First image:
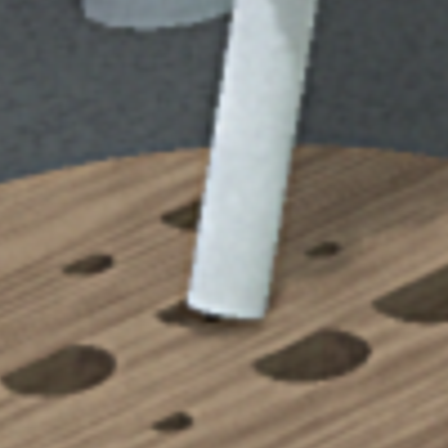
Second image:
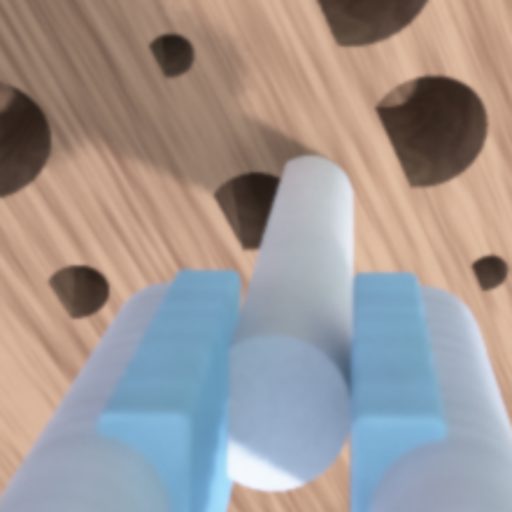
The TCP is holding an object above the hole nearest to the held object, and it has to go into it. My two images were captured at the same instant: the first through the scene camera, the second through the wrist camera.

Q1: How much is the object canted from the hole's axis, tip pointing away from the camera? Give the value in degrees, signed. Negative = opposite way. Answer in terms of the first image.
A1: -16
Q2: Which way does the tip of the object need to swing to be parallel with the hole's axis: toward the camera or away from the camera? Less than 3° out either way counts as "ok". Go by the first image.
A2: Away
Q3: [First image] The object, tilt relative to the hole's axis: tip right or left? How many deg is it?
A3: Left, 15°
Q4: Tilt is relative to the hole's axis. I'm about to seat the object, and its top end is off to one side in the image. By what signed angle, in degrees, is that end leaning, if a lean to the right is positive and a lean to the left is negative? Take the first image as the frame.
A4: 15°
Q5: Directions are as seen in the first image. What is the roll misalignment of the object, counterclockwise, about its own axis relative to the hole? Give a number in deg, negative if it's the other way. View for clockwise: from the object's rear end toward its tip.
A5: -24
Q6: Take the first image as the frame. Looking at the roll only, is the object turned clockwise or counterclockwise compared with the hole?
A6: Clockwise
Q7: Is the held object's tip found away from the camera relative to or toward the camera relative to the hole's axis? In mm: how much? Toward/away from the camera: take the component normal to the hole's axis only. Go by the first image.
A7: Toward, 9 mm
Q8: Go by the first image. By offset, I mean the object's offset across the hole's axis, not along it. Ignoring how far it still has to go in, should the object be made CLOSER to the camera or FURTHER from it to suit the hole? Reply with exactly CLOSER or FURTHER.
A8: FURTHER
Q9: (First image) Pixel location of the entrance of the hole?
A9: (194, 308)
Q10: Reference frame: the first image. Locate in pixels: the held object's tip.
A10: (225, 309)
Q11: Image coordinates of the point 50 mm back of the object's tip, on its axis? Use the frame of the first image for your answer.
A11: (264, 73)
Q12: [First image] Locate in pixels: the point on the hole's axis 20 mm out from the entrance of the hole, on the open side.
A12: (184, 223)
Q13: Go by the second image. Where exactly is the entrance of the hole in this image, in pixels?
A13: (253, 211)
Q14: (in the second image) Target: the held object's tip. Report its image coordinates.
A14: (310, 198)
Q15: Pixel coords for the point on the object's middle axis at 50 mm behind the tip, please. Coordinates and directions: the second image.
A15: (296, 275)
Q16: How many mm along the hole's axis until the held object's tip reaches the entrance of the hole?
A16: 3 mm
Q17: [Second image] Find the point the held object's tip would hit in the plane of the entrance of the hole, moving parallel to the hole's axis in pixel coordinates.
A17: (307, 189)
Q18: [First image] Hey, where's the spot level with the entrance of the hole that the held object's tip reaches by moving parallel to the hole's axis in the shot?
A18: (227, 323)
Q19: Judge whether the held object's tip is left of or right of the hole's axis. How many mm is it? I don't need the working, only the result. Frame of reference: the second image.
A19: Right, 11 mm
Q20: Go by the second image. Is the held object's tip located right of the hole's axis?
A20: Yes
